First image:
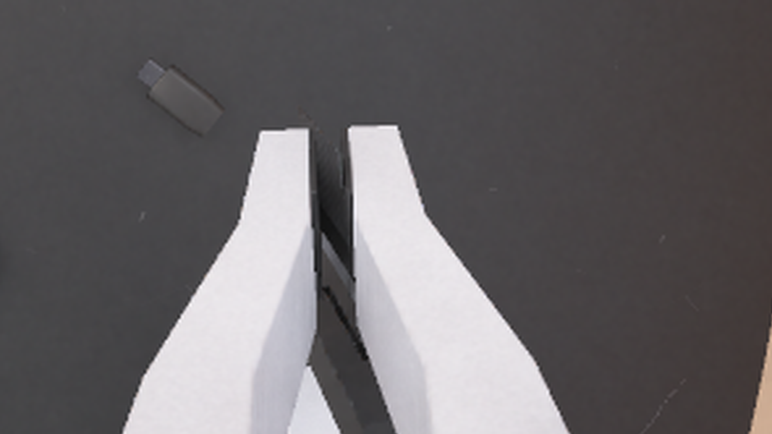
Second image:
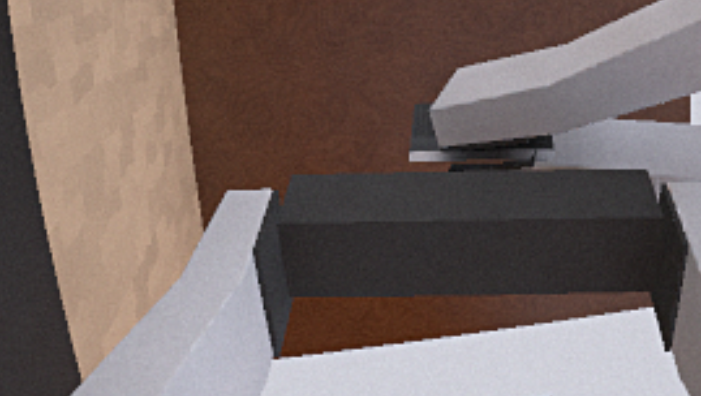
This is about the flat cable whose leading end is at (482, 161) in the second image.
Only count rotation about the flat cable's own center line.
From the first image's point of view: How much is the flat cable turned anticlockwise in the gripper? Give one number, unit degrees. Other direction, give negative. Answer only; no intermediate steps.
13
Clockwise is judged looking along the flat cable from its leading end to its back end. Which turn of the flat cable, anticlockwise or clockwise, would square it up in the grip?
anticlockwise
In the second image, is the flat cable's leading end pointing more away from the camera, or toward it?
toward
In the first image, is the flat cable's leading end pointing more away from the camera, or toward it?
away
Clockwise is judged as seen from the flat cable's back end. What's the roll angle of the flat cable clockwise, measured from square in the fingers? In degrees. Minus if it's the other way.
-13
